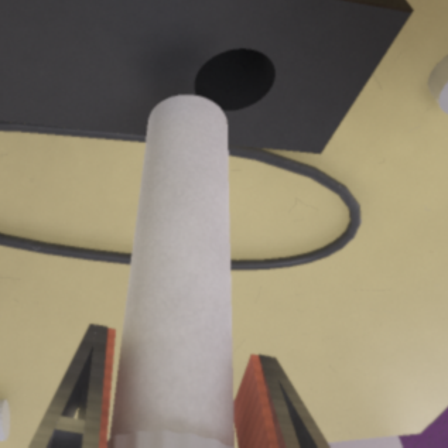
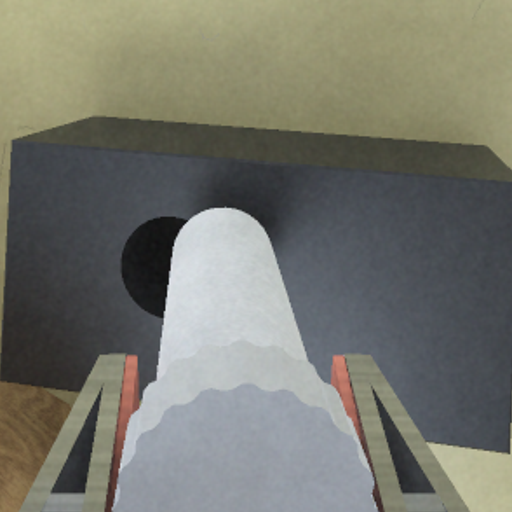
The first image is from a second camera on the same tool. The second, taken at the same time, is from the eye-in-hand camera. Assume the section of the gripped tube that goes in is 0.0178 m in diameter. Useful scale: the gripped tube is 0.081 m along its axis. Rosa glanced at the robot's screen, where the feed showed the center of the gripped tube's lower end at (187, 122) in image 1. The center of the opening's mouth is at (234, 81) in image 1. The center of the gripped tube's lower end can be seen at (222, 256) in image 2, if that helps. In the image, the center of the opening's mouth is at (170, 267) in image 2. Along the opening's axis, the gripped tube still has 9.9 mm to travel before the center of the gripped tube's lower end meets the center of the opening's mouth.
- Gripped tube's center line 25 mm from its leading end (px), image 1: (183, 207)
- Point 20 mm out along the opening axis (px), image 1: (254, 141)
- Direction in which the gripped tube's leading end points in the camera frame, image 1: [0.08, -0.65, 0.76]
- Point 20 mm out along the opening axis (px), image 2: (142, 299)
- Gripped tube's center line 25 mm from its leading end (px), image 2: (226, 301)
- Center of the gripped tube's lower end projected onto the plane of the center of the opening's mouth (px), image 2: (231, 243)
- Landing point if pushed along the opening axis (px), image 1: (181, 93)
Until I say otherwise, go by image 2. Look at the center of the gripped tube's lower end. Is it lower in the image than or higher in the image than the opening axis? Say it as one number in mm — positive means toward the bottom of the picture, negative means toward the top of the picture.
-5.3
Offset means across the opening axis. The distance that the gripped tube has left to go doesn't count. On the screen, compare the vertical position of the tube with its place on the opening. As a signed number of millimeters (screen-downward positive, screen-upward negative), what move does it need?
+5.3 mm
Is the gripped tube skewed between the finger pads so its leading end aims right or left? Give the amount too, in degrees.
0°
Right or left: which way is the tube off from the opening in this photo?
It's off to the right.
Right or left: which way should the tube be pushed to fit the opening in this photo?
It should be pushed to the left.
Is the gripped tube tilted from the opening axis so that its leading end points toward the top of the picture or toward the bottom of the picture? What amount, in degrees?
1° up
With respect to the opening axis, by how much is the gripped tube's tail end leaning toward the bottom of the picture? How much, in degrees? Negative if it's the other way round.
1
